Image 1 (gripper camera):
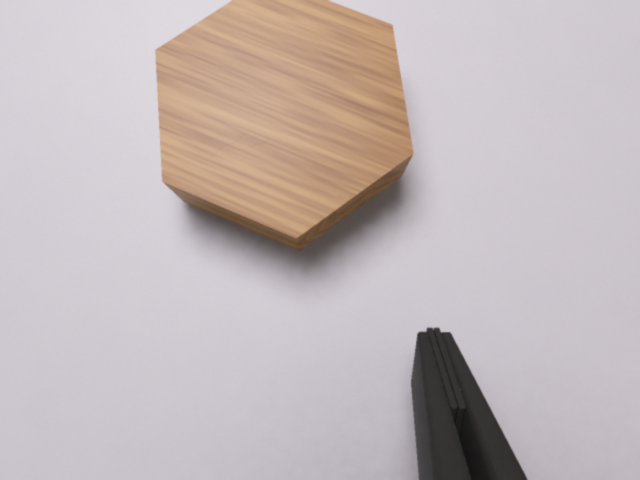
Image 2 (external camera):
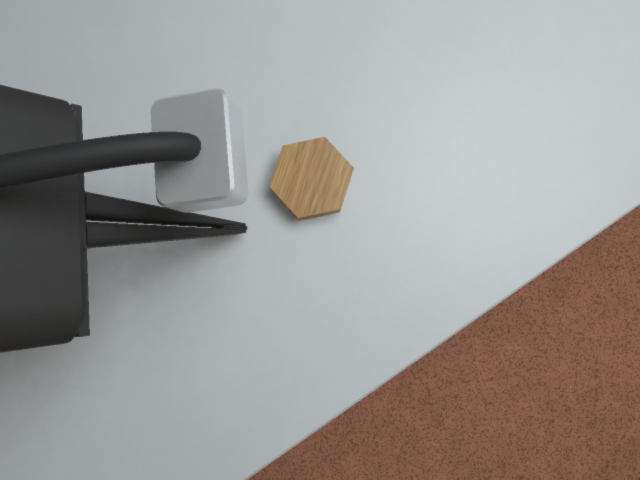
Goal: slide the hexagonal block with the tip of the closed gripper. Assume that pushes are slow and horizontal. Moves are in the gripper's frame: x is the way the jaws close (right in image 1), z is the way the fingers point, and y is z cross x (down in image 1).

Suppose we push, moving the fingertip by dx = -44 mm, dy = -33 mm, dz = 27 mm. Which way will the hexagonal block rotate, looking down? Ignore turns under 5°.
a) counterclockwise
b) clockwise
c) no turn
b

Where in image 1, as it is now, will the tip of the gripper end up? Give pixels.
(244, 170)
